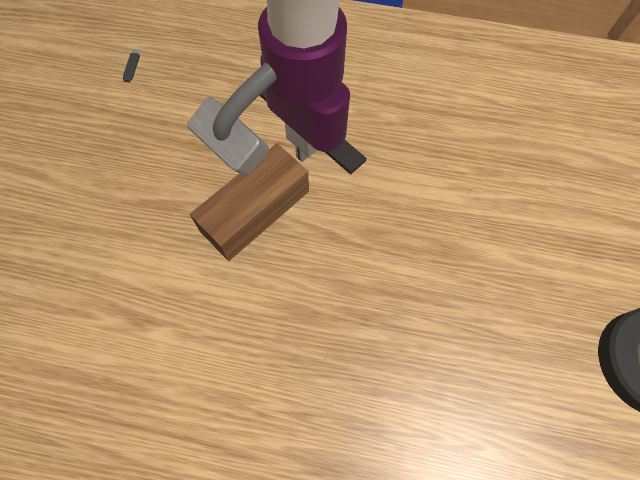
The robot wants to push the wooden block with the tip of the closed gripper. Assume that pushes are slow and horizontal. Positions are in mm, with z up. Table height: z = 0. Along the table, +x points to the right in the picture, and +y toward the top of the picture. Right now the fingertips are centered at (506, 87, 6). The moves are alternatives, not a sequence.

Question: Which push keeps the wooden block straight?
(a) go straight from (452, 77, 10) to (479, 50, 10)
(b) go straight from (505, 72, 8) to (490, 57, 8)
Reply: (b)

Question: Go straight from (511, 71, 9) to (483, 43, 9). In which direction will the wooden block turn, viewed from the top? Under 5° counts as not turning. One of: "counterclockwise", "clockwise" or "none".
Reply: none

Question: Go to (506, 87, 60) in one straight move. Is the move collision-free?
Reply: Yes

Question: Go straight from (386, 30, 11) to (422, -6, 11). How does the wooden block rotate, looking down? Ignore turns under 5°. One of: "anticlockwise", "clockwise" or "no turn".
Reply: anticlockwise

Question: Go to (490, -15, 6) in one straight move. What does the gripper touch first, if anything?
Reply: The wooden block

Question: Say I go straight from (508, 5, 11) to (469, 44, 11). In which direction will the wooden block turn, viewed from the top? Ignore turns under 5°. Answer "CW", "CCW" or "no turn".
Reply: CCW

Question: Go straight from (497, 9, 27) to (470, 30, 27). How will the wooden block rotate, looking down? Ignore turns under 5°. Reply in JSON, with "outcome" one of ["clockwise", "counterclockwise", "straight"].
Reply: {"outcome": "counterclockwise"}

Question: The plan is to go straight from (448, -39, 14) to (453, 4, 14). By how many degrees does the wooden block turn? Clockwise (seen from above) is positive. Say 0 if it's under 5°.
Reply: 16

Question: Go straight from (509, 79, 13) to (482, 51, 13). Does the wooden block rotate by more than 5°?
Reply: No.

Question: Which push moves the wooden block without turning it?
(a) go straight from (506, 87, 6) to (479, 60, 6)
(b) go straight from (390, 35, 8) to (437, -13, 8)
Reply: (a)

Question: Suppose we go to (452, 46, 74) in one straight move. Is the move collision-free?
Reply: No

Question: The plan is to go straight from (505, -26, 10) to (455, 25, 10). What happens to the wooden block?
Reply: It slides along with almost no turn.

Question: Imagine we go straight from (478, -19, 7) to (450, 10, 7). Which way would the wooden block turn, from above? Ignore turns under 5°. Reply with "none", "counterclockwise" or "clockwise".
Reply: clockwise
